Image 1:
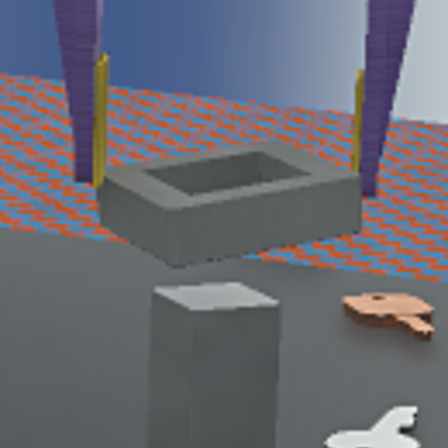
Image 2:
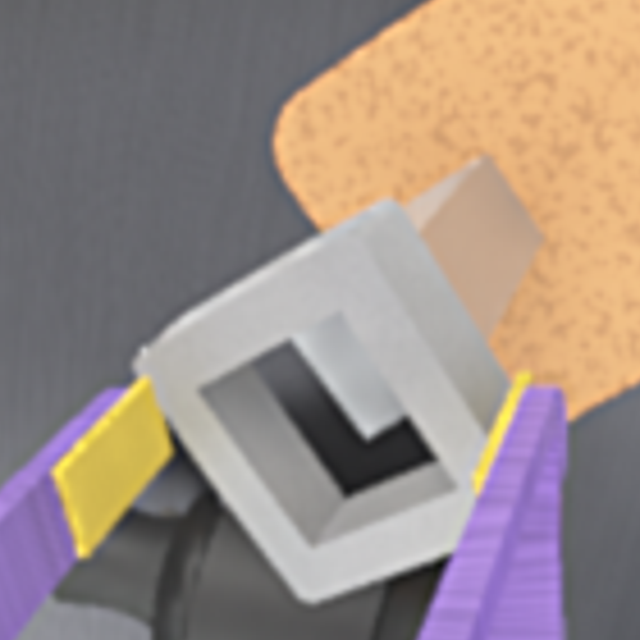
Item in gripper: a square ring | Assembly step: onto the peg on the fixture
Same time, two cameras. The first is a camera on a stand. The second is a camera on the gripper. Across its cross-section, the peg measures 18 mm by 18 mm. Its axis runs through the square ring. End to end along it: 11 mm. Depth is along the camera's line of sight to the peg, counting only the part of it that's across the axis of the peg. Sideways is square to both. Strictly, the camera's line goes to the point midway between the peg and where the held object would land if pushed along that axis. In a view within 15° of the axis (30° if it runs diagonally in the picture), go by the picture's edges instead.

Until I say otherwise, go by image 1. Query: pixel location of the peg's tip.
[216, 296]

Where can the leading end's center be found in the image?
[230, 228]

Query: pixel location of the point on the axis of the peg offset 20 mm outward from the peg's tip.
[220, 191]

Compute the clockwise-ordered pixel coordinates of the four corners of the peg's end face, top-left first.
[151, 288], [238, 282], [281, 303], [193, 310]

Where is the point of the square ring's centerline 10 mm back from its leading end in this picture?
[226, 176]

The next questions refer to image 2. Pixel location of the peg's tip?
[376, 355]

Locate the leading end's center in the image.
[360, 392]

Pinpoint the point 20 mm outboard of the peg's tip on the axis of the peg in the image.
[327, 426]

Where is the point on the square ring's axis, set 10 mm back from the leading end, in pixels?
[326, 434]

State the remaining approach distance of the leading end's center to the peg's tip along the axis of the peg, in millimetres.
12.9 mm

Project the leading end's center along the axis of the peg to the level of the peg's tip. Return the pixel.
[390, 348]

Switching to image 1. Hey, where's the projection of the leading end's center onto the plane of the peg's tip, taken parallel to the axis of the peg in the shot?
[228, 295]

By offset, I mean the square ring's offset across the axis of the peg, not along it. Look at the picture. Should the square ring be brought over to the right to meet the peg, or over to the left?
left

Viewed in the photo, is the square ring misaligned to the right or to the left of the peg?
Right

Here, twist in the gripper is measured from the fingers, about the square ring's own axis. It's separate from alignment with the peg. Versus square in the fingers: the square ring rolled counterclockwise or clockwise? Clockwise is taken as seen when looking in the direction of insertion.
counterclockwise

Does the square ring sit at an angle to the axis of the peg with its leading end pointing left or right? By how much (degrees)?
right, 7 deg

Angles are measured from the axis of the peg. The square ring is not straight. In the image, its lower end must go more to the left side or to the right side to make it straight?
left

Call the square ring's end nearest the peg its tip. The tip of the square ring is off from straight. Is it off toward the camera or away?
away

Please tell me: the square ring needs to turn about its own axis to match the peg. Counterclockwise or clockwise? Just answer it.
counterclockwise

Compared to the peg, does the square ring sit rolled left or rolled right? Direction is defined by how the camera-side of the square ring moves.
left

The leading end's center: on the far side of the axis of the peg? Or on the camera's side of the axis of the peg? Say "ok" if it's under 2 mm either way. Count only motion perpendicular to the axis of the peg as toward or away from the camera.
ok

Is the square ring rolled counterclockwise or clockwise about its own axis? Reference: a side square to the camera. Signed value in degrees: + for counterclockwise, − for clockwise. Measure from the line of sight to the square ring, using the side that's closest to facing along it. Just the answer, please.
22
